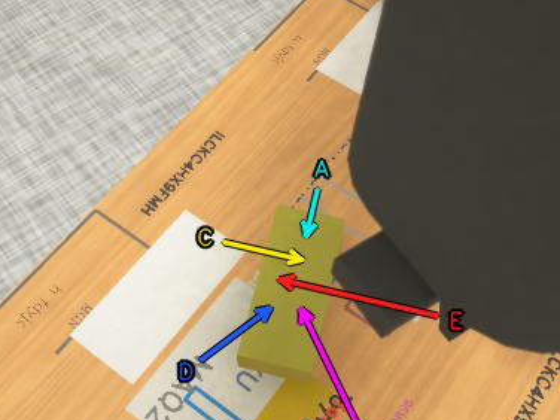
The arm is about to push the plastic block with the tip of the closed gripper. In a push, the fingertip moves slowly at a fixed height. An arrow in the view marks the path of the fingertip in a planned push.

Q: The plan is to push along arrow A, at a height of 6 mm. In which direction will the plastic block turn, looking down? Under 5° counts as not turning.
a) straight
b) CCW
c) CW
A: a
